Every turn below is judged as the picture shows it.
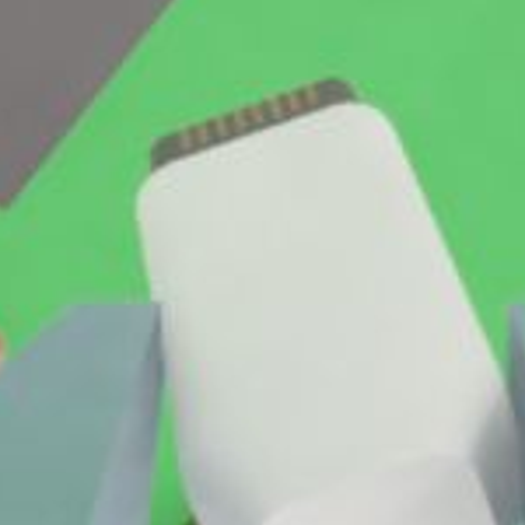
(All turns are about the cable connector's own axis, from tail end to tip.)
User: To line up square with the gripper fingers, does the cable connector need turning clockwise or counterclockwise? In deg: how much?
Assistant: 18 degrees clockwise

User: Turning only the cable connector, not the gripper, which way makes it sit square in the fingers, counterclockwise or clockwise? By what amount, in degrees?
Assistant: 18 degrees clockwise

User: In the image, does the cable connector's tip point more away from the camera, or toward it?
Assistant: Away
